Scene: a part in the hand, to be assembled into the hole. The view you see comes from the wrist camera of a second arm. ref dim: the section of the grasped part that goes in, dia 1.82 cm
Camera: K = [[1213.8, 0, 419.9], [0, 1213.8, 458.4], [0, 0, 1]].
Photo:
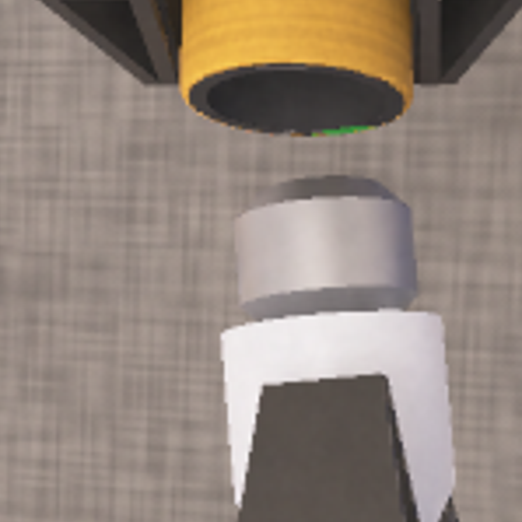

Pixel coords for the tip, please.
(320, 191)
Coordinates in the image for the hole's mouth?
(297, 102)
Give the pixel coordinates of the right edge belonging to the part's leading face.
(382, 187)
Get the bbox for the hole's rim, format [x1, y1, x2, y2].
[206, 70, 388, 130]
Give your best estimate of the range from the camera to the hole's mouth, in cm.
12.9 cm
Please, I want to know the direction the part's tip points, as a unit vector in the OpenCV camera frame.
[-0.08, -1.00, 0.01]
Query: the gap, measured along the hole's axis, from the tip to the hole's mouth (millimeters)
8.9
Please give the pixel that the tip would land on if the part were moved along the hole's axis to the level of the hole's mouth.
(321, 106)
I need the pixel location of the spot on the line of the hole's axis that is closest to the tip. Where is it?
(297, 188)
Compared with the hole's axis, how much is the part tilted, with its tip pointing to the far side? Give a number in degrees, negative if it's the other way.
-1
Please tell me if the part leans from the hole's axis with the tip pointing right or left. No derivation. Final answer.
Left
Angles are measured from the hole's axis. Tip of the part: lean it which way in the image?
Right
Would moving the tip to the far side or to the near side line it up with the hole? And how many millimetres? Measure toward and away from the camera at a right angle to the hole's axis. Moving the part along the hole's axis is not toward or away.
0.9 mm to the near side
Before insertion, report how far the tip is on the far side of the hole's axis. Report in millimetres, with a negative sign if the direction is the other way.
0.9
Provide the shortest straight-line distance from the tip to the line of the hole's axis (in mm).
2.5
